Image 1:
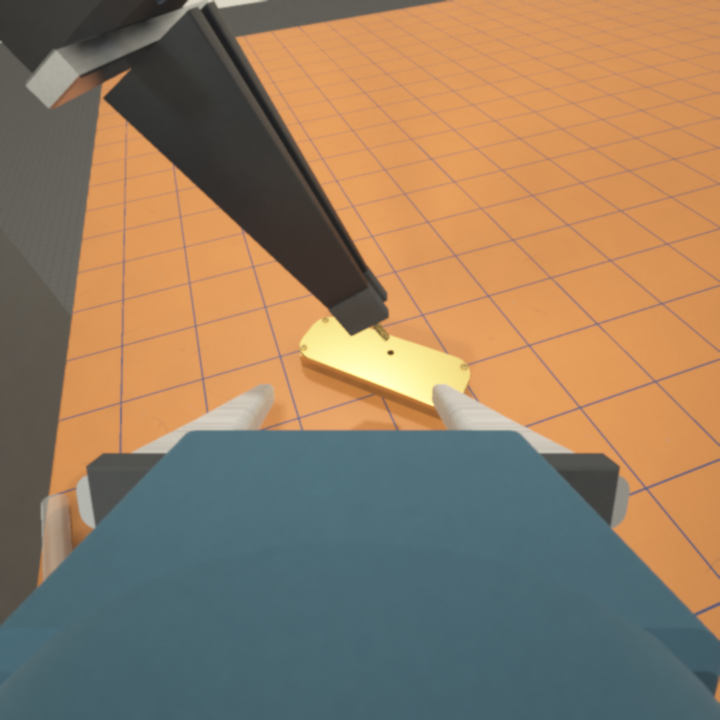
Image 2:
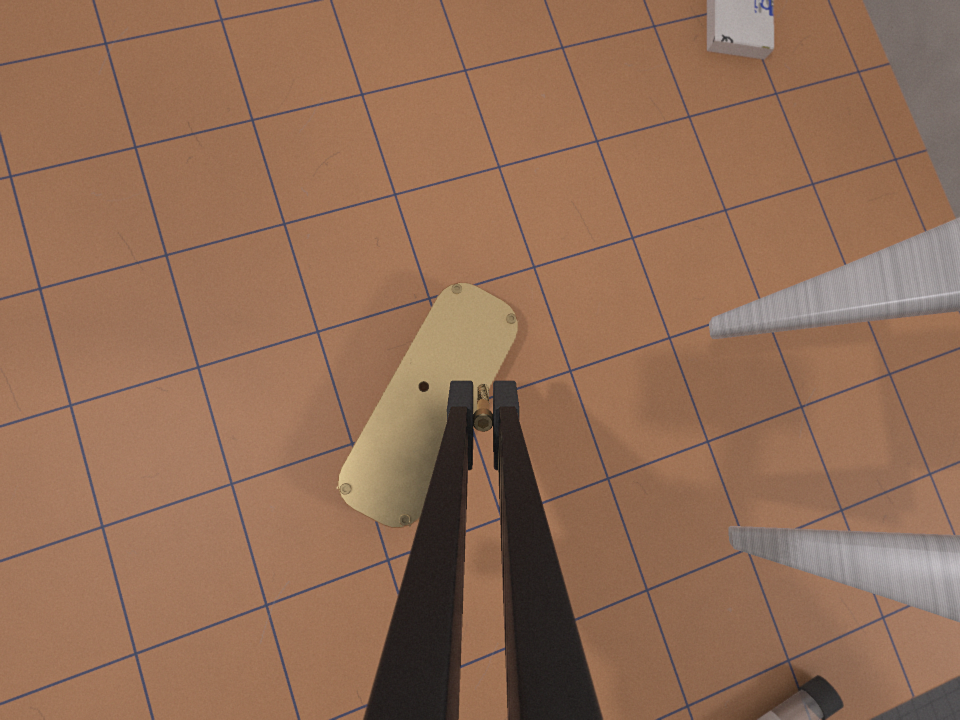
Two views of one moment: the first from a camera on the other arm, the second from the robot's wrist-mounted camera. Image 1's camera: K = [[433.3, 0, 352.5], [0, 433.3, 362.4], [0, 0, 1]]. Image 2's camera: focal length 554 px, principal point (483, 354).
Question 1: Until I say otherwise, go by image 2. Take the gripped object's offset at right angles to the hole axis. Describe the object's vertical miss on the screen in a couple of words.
Too far down

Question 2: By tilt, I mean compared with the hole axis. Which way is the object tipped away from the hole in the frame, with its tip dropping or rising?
rising

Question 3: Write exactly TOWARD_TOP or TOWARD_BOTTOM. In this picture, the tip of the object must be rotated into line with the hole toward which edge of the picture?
TOWARD_BOTTOM

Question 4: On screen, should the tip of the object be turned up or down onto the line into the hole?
down

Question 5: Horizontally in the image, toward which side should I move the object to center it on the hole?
The left.

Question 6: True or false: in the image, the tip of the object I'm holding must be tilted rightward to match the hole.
False

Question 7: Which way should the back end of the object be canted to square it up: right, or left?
It should be canted right.

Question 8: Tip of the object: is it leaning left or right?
Right.
